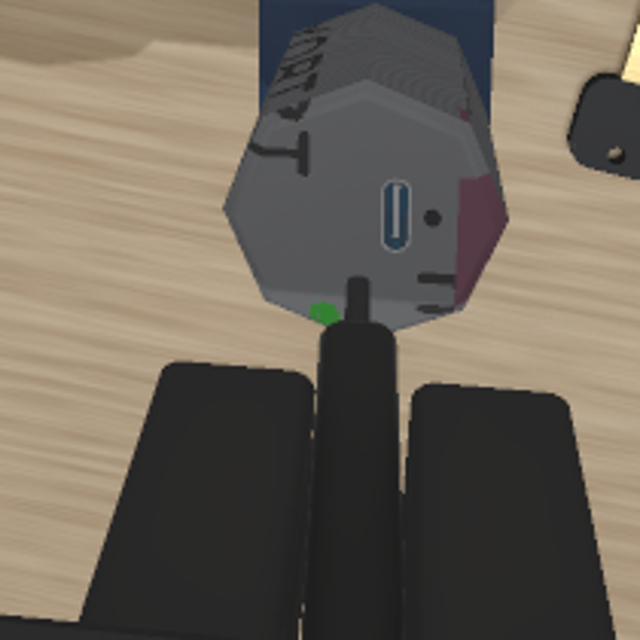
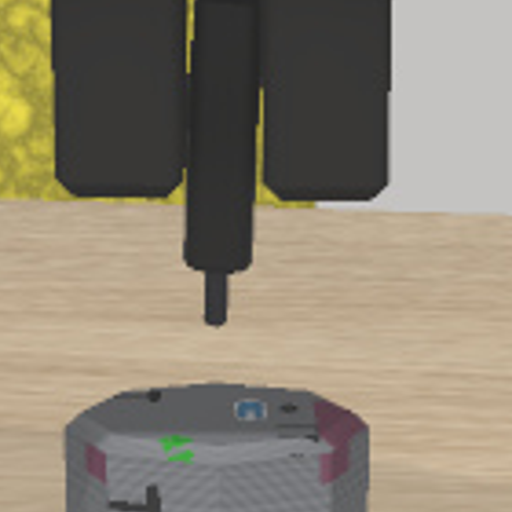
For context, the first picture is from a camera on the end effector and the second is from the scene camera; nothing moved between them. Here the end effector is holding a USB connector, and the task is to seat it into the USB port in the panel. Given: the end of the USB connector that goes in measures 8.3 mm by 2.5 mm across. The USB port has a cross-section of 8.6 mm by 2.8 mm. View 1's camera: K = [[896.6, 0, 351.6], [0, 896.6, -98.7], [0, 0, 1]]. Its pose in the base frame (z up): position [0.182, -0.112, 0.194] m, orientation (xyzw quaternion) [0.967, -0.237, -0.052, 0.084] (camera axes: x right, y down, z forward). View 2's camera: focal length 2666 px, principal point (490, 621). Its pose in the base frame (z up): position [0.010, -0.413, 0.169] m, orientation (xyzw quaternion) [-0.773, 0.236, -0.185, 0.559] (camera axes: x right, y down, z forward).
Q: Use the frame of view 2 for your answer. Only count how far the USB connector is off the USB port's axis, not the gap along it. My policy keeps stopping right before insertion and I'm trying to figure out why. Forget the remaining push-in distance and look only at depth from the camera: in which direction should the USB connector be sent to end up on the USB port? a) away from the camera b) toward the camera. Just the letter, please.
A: a
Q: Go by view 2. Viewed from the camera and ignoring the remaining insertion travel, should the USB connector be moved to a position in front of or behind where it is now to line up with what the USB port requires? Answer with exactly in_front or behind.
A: behind
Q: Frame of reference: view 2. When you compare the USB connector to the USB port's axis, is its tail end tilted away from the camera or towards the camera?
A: Towards
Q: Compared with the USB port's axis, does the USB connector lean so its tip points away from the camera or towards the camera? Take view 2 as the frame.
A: Away
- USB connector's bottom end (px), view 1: (357, 303)
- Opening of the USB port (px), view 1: (396, 215)
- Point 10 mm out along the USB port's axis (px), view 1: (394, 266)
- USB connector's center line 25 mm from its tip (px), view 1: (353, 563)
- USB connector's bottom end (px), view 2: (216, 311)
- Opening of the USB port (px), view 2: (250, 410)
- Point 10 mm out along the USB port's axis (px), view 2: (250, 322)
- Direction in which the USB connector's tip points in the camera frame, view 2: [-0.09, 0.86, 0.51]
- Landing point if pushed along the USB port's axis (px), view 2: (217, 417)
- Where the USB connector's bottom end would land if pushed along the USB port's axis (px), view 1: (363, 239)
